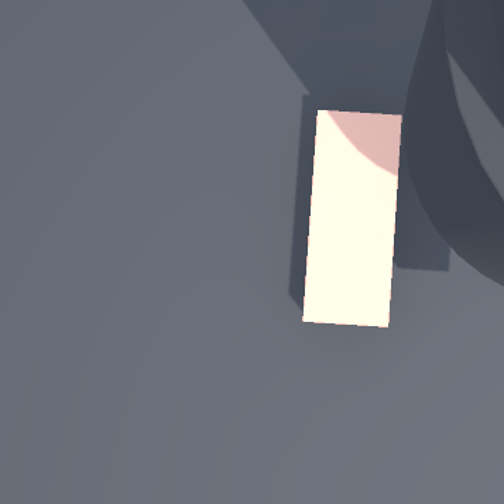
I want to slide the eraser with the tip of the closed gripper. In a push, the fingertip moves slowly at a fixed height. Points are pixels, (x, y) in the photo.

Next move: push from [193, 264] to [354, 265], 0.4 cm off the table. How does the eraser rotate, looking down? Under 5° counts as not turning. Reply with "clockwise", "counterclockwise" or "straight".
counterclockwise
